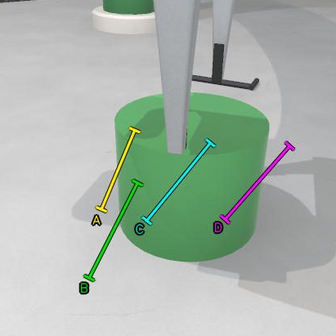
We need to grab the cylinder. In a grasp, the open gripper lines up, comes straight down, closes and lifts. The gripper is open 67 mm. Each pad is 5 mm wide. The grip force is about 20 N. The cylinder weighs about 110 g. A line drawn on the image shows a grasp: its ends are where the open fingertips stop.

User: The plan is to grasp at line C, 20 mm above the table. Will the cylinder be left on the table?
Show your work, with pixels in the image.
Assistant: Open fingertips: (146, 220) and (210, 142)
Way in: clear.
The fingers overlap it by 26 mm from their tips.
Width at the pads: 59 mm
Once gripped, the pads press on it head-on.
Weight: about 110 g
Center of mass: (190, 169), 2 mm horizontally from the middle of where it's gripped
The pads can hold that.
Answer: No
